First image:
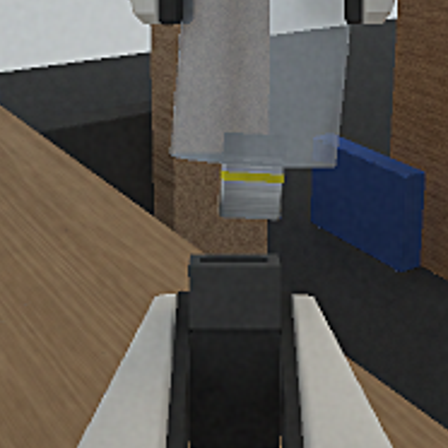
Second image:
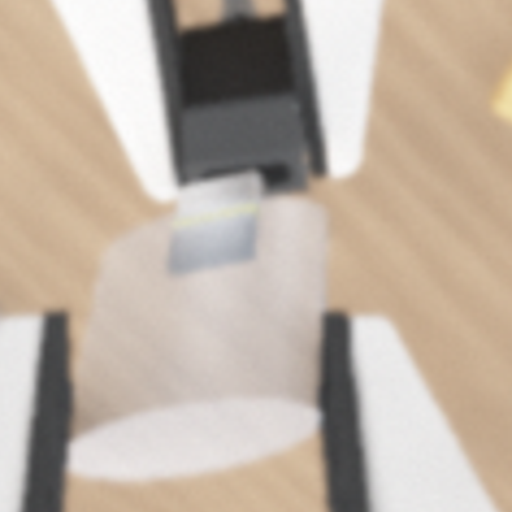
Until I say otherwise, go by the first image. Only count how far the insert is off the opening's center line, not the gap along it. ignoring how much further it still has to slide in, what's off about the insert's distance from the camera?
it's too close

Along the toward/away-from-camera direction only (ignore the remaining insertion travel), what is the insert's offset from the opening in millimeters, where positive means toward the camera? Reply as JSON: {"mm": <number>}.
{"mm": 4.8}

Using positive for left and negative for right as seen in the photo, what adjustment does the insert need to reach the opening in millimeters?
+1.7 mm

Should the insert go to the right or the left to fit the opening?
It should go to the left.

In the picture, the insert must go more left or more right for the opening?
More left

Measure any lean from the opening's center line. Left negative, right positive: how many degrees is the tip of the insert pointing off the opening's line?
-5°
